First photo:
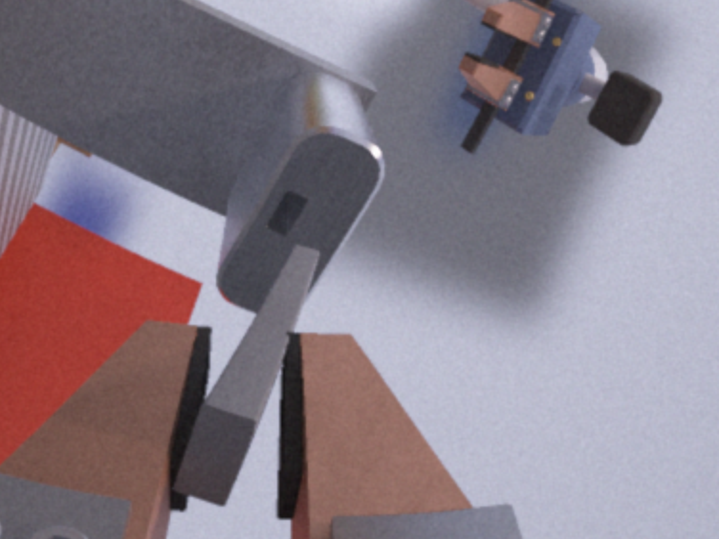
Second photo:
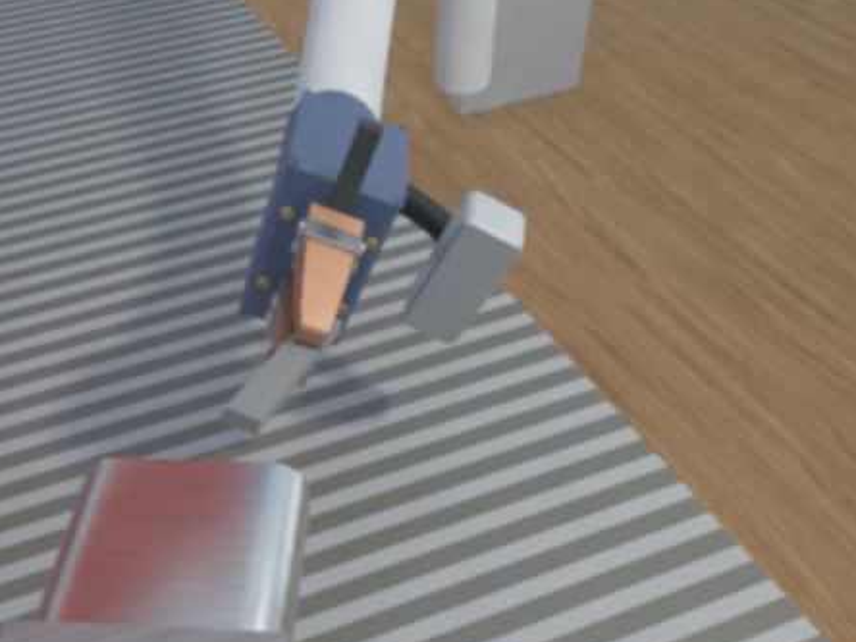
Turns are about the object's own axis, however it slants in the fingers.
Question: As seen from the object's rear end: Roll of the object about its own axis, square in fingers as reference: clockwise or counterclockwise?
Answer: Clockwise
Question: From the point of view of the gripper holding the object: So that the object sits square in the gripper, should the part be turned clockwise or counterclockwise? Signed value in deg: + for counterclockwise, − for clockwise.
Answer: 11
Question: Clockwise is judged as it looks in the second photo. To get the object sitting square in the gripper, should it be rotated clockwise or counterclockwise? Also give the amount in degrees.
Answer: Clockwise, 11 degrees
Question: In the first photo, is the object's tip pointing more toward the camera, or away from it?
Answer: Away
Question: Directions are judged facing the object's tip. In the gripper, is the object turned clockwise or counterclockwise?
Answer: Counterclockwise
